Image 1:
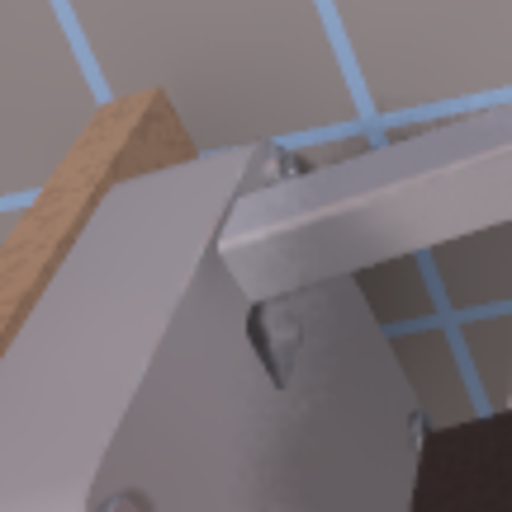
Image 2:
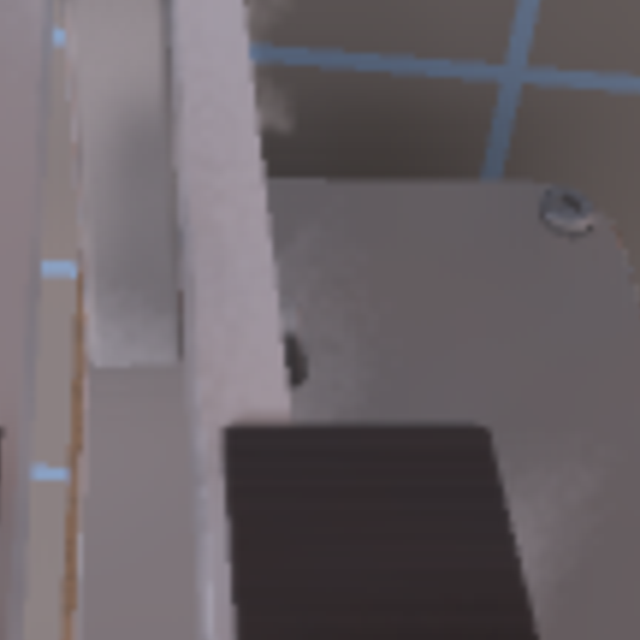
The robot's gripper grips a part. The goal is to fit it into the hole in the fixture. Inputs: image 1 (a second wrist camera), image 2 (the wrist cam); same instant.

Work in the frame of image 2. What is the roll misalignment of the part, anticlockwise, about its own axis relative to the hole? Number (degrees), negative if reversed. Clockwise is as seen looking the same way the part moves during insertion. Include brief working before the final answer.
Across its leading end, its midline runs from [88, 325] to [182, 322]
Matched to the hole, that would run from [88, 324] to [182, 322]
So it's rolled about 1° anticlockwise
Final answer: 1
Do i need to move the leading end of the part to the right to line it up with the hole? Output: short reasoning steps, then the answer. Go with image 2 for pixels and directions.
Leading end at [135, 323], hole at [251, 339]
Gap along the axis ≈ 1.7 mm
Pushed straight in, it lands at [135, 336]
Its miss has a component of 116.1 px to the left
Scale that way ≈ 9.66 px/mm
Offset = 116.1 / 9.66 = 12.0 mm
Final answer: yes
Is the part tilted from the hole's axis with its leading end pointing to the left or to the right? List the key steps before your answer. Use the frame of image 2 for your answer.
Leading end at [135, 323]
30 mm back along its center line: [122, 93]
If it were straight, that would be at [136, 92]
The difference has a component of 14.5 px to the left
At about 10.28 px/mm, that's 14.5 / 10.28 = 1.4 mm
Its tail end leans asin(1.4 / 30) = 3° that way, so its leading end points to the right
Final answer: right
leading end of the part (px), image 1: [247, 249]
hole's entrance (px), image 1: [275, 329]
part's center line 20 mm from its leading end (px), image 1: [394, 199]
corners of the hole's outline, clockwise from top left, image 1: [270, 263], [306, 329], [282, 397], [242, 328]
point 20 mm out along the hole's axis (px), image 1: [423, 287]
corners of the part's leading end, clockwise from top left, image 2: [88, 285], [180, 282], [184, 363], [87, 367]
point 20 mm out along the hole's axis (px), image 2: [256, 190]
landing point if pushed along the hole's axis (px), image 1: [234, 253]
